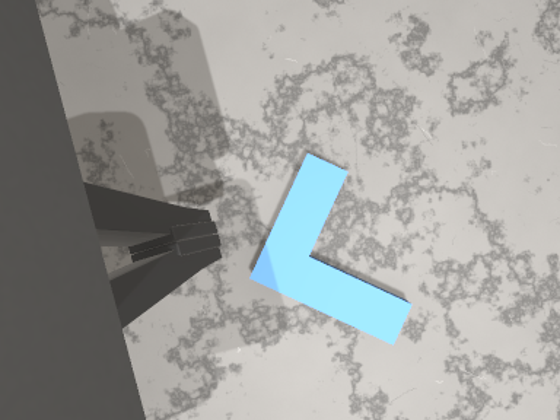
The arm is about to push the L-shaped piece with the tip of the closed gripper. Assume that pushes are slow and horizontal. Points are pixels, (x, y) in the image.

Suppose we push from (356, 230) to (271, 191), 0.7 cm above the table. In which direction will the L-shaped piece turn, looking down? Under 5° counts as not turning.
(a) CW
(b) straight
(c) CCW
c
